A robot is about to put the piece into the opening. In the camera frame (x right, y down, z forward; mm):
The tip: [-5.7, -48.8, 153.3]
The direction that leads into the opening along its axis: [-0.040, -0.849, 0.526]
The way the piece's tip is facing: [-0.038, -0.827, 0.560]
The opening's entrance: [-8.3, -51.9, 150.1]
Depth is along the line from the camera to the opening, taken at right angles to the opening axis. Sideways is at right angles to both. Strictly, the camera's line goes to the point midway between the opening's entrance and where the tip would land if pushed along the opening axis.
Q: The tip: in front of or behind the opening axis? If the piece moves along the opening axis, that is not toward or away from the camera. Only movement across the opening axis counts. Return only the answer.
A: Behind
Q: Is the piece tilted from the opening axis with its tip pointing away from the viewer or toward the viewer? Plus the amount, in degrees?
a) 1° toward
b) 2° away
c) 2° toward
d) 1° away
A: b
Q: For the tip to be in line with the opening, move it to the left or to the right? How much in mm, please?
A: 2.7 mm left
